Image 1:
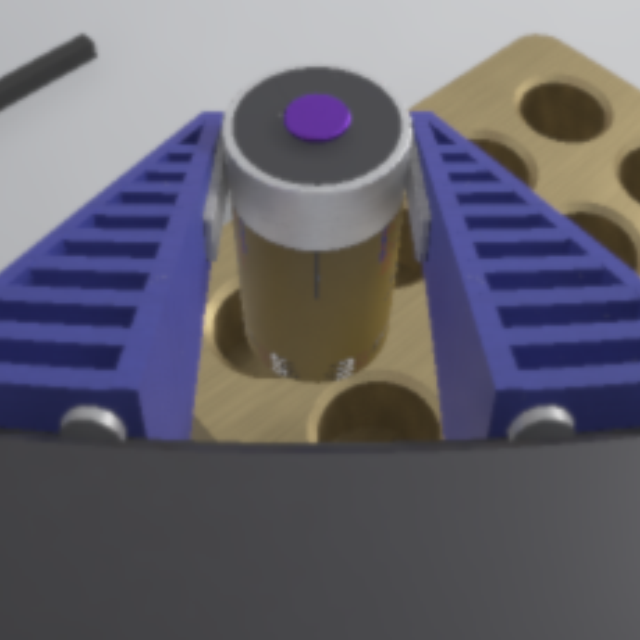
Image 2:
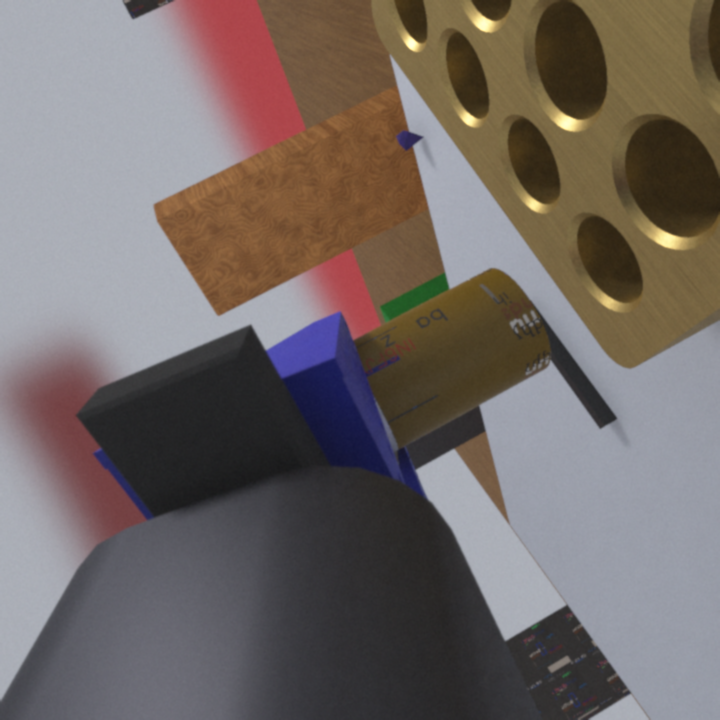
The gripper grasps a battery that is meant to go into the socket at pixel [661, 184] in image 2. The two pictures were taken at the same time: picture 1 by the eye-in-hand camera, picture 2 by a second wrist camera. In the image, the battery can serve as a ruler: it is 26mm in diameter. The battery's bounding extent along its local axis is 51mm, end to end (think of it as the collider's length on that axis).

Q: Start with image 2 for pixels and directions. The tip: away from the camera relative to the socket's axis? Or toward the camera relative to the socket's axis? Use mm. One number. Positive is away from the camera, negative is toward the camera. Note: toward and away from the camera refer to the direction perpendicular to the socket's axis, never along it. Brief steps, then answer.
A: Image 2: tip at [516, 318], socket at [661, 184]
Image 1: tip at [316, 322], socket at [379, 430]
Let g be the gap along the axis, d the offset away from image 2's camera, and s the offset downward in image 2
s ≈ 11.1 mm
In image 2 it looks 36.7 mm out along the axis: 0.8 g + 0.59 d - 0.03 s = 36.7
In image 1 it looks -13.8 mm across the axis (right is positive): -0.57 d - 0.82 s = -13.8
Solving: g = 40.2 mm, d = 8.2 mm
So: 8.2
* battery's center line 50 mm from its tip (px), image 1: [316, 121]
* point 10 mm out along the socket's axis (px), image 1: [382, 409]
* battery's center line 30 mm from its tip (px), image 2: [401, 380]
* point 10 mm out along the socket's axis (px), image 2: [623, 205]
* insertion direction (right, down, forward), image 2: [0.88, -0.47, 0.08]
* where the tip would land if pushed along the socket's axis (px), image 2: [664, 239]
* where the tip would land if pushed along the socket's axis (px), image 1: [316, 420]
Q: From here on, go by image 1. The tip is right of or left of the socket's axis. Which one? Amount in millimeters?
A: left, 13.7 mm
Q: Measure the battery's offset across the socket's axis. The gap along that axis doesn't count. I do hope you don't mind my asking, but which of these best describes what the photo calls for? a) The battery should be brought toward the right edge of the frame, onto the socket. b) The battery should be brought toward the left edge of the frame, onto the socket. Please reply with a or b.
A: a
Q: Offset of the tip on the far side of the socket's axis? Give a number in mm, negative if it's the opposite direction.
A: 1.5
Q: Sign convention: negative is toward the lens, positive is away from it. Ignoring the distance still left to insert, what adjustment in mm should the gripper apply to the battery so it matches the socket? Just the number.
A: -1.5
